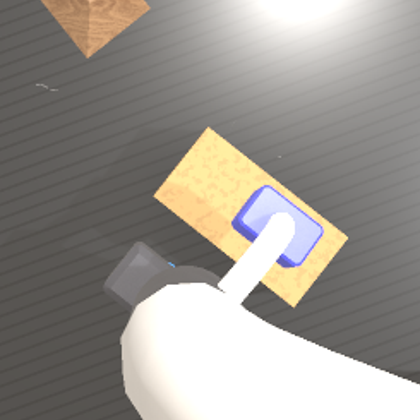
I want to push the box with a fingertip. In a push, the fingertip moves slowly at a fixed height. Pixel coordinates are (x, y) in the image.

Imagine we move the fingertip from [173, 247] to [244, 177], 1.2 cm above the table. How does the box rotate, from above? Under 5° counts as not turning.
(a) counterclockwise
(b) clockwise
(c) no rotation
b
